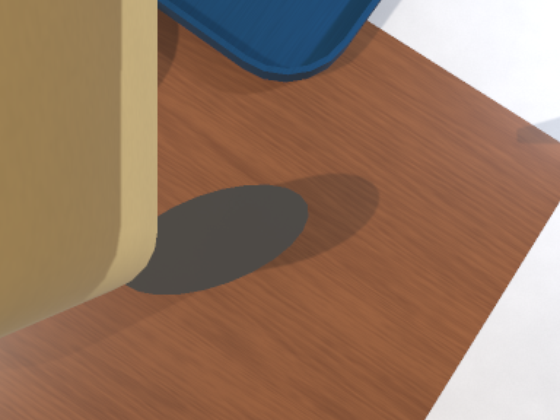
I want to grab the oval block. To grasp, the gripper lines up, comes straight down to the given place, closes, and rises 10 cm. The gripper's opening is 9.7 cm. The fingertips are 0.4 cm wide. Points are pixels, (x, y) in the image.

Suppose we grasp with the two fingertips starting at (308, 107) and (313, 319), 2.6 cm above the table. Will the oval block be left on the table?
Yes.
